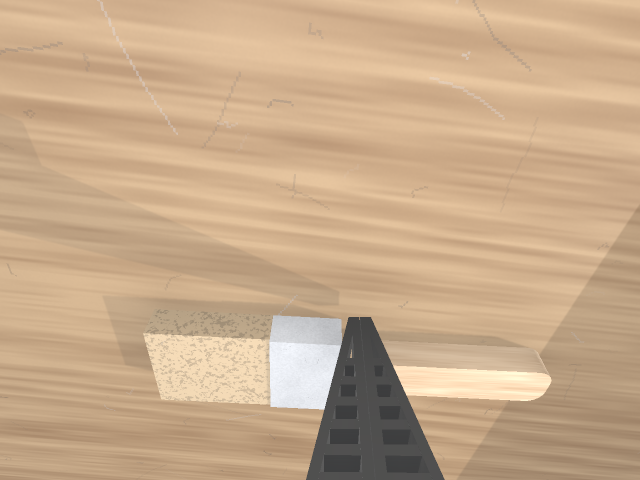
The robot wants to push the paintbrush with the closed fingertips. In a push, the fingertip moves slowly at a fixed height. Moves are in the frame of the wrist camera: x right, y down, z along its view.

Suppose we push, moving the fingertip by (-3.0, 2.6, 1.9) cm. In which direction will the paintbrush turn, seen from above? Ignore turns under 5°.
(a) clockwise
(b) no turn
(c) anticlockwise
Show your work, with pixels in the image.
The push goes from (359, 323) to (279, 379).
In the image, it goes mostly left.
The center of mass is at (323, 364).
The push's line passes above the center of mass.
Pushing left, above the center of mass, turns it counterclockwise.
Answer: c

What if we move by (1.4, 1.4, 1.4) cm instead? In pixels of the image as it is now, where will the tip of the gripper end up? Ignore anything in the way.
(391, 352)

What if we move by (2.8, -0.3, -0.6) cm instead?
(441, 317)

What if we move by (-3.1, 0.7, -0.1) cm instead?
(273, 344)

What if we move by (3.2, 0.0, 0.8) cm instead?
(442, 319)
